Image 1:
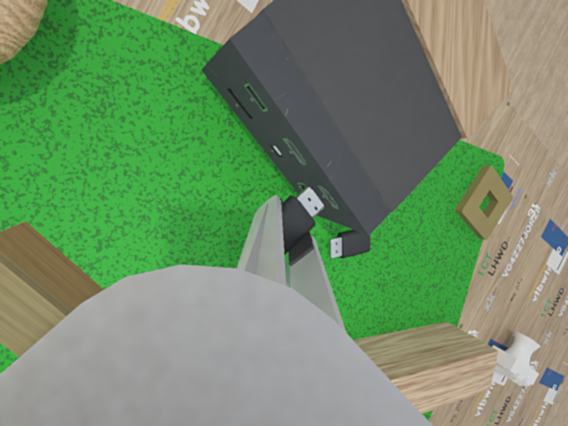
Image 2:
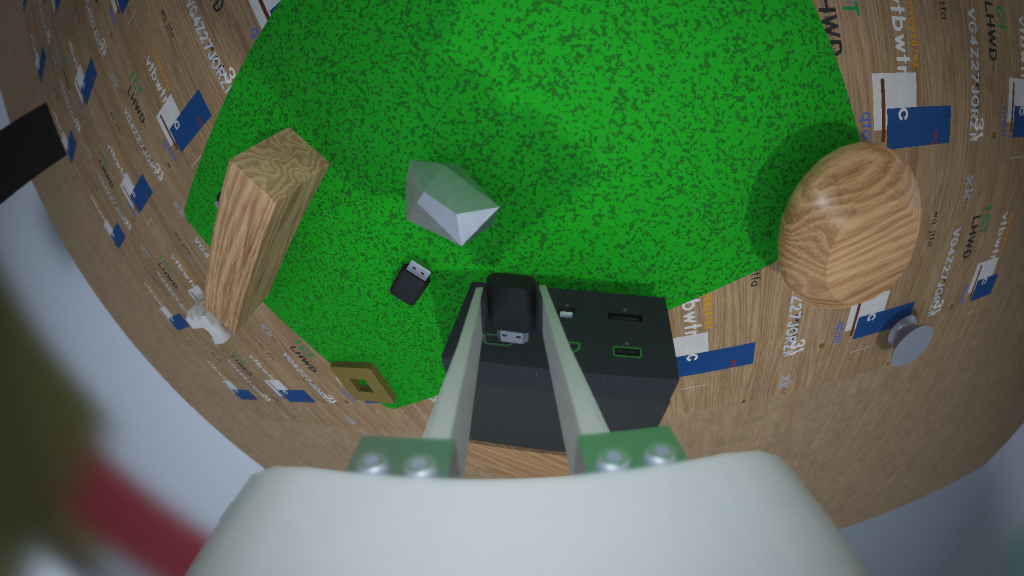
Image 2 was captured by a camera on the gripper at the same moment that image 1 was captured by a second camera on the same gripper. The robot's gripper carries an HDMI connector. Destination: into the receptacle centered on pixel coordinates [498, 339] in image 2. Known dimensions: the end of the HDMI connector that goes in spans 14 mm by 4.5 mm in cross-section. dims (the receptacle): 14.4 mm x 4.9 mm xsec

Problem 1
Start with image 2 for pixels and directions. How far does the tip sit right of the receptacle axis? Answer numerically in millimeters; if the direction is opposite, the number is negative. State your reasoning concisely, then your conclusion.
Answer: Tip at [512, 339], receptacle at [498, 339]
Gap along the axis ≈ 7.1 mm
Pushed straight in, it lands at [513, 349]
Its miss has a component of 14.1 px right
Scale that way ≈ 2.11 px/mm
Offset = 14.1 / 2.11 = 6.7 mm
Final answer: 6.7
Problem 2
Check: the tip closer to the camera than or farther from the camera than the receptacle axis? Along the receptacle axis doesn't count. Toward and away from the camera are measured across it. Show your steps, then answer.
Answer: Image 2: tip at [512, 339], receptacle at [498, 339]
Image 1: tip at [316, 197], receptacle at [329, 197]
Let g be the gap along the axis, d the offset away from image 2's camera, and s the offset to the right in image 2
s ≈ 6.7 mm
In image 2 it looks -0.3 mm out along the axis: 0.69 g + 0.72 d - 0.02 s = -0.3
In image 1 it looks 4.2 mm out along the axis: 0.95 g + 0.3 d - 0.08 s = 4.2
Solving: g = 7.3 mm, d = -7.2 mm
Final answer: Closer
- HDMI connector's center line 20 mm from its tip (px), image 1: [287, 225]
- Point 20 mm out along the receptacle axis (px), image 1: [302, 224]
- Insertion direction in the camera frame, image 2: [0.04, 0.78, 0.63]
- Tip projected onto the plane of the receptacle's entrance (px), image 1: [326, 187]
